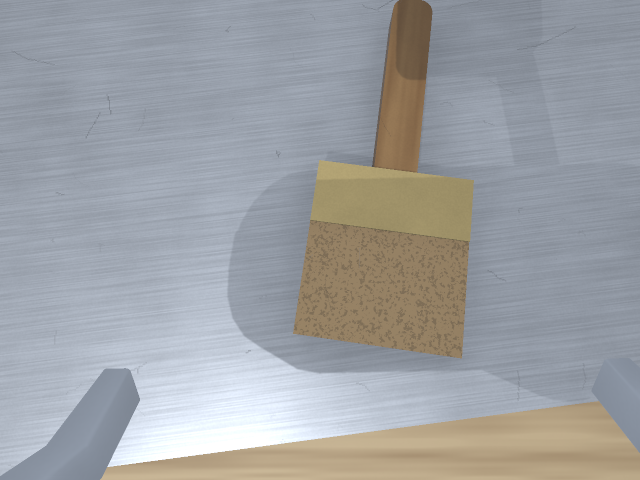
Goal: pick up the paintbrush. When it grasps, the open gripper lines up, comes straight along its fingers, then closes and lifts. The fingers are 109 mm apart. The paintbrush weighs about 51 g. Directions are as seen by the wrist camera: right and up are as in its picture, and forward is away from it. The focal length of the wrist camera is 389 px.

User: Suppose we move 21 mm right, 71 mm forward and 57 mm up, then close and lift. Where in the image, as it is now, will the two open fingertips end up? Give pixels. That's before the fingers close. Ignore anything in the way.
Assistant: [265, 186] and [525, 181]

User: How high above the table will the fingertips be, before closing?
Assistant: 10 mm

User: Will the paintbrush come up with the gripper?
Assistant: Yes
